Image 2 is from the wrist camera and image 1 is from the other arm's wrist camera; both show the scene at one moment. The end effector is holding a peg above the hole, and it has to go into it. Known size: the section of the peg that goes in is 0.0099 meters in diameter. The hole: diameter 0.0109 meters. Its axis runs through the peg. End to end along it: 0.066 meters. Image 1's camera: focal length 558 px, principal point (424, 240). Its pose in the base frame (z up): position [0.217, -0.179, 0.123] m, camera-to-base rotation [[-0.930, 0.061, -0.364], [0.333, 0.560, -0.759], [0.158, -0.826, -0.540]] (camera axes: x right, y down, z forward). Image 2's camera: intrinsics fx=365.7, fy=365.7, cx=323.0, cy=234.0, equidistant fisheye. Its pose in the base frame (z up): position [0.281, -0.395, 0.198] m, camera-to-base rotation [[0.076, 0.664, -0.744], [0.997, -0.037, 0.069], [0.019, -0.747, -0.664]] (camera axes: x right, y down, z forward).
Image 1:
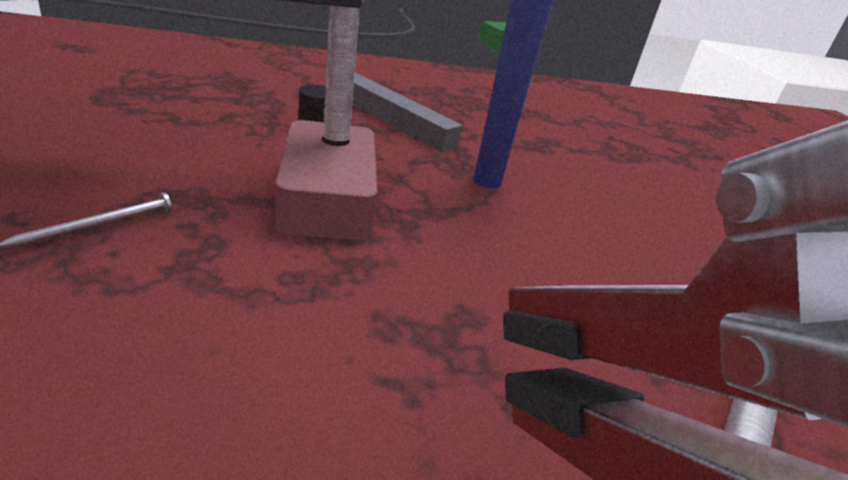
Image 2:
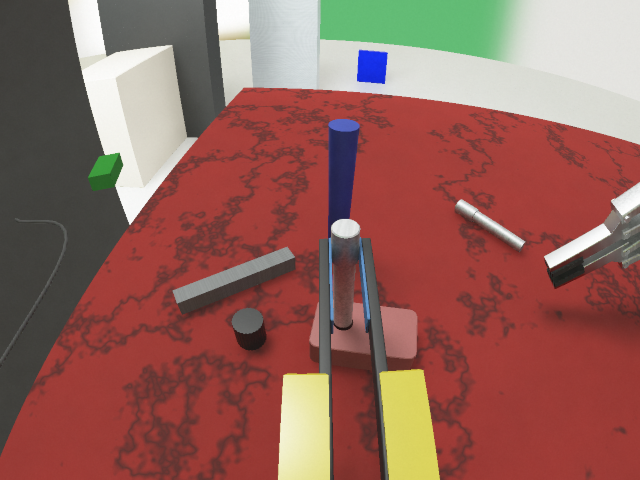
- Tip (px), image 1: (336, 136)
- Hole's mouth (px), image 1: (335, 140)
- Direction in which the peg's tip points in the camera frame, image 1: [-0.14, 0.85, 0.51]
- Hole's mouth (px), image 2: (343, 322)
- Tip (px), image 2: (342, 320)
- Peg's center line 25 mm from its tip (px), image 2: (343, 291)
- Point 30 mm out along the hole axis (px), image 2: (346, 286)
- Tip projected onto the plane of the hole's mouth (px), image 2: (342, 321)
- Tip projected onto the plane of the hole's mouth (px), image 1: (336, 139)
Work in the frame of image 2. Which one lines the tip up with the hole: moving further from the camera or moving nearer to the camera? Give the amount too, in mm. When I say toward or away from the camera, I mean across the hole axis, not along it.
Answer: 0 mm
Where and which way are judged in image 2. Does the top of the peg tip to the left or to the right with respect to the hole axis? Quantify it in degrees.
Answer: 2 deg left
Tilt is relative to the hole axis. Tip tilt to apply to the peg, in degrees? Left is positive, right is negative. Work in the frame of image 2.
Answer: +2°
